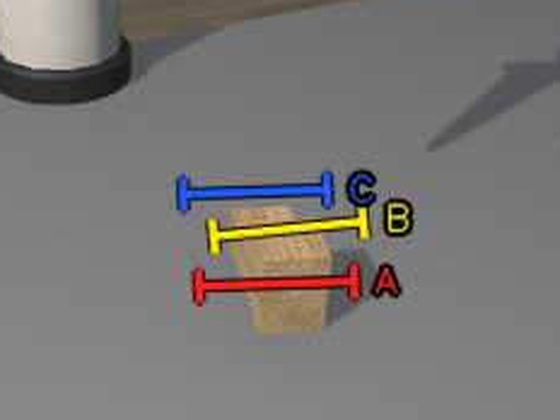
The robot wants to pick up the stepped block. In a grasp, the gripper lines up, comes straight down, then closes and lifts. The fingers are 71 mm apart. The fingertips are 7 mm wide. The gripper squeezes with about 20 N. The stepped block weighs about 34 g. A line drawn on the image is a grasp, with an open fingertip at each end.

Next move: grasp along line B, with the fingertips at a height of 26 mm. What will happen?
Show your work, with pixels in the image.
Open fingertips: (213, 236) and (363, 221)
Way in: clear.
Between the pads: nothing. They close 6 mm to the side of it.
Answer: The fingers miss it, and close on air.
